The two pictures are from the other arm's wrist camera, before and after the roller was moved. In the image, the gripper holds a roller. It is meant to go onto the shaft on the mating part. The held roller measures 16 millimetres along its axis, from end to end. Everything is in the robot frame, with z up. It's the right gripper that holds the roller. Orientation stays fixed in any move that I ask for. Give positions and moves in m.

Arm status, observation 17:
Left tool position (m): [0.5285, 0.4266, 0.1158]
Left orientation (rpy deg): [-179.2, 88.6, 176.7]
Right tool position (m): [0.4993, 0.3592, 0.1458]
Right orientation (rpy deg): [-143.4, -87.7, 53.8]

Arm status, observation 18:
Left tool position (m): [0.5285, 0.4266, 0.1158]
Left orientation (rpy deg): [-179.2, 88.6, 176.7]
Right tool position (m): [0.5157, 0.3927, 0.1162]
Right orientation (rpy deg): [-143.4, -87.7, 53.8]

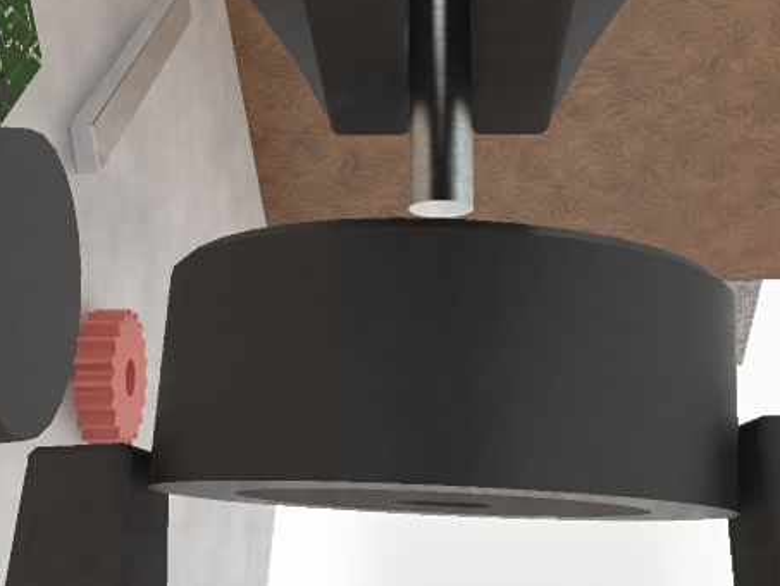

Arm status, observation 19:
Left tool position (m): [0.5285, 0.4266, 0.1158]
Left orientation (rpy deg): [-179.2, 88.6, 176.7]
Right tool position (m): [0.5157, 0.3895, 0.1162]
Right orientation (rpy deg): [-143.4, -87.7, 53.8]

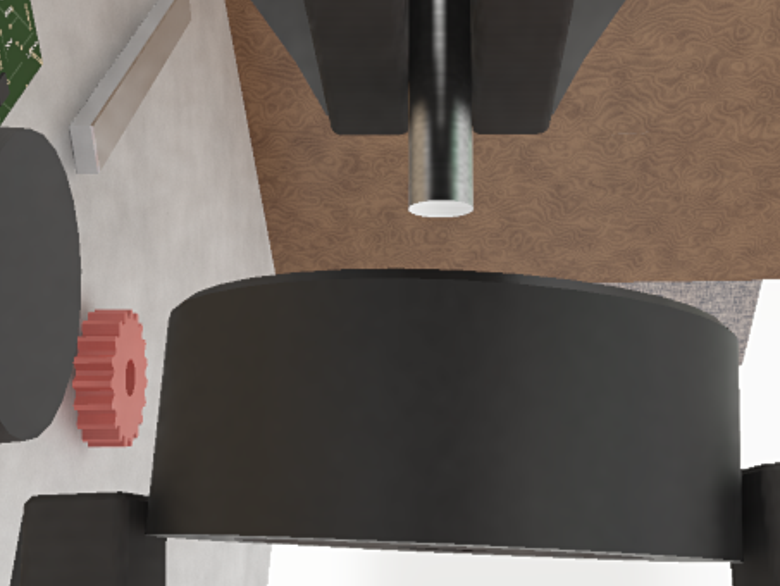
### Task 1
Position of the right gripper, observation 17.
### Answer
[0.4993, 0.3592, 0.1458]
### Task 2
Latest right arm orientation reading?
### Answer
[-143.4, -87.7, 53.8]
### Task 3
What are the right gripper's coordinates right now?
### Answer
[0.5157, 0.3895, 0.1162]
